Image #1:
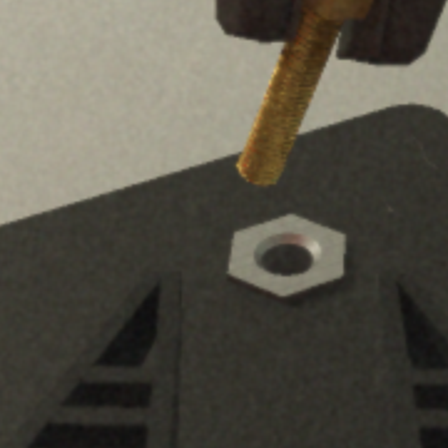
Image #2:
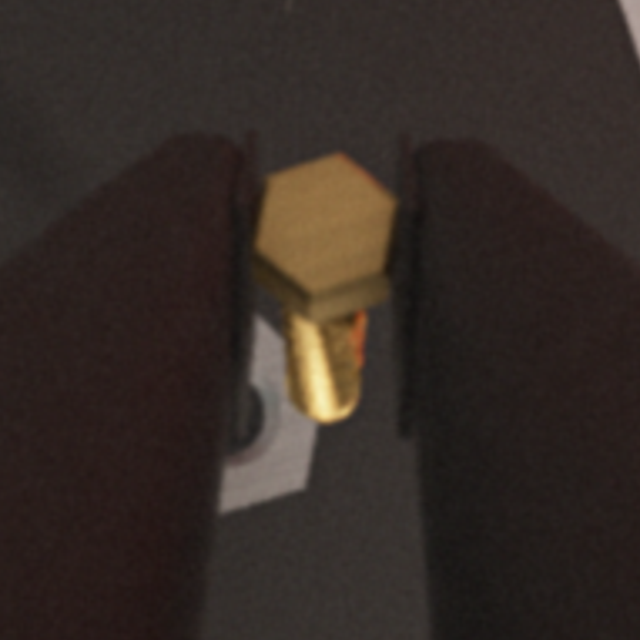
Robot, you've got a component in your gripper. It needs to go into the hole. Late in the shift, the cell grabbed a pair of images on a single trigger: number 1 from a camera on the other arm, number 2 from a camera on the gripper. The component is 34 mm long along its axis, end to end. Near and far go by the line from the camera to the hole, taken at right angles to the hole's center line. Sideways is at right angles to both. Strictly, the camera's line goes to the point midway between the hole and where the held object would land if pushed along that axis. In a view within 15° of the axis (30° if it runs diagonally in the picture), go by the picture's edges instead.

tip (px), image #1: (258, 171)
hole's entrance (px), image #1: (287, 254)
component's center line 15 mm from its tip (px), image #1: (292, 86)
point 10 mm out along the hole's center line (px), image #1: (285, 196)
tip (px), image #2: (322, 386)
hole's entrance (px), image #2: (227, 410)
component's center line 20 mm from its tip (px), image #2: (324, 298)
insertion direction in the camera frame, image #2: [-0.33, 0.29, 0.90]
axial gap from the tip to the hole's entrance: 15 mm
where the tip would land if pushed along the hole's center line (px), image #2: (267, 414)
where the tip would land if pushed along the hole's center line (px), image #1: (262, 256)
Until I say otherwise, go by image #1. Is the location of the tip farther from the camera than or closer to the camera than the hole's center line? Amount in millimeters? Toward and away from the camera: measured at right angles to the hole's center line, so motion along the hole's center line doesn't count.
0 mm
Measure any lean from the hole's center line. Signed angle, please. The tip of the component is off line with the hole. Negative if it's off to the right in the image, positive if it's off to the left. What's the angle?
18.9°
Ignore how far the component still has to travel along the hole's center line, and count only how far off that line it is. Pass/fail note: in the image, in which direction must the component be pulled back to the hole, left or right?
Right
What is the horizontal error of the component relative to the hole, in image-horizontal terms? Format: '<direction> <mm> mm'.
left 4 mm
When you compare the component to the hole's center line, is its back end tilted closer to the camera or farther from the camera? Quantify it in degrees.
6.0 deg closer
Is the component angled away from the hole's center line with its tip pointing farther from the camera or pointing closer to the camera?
farther
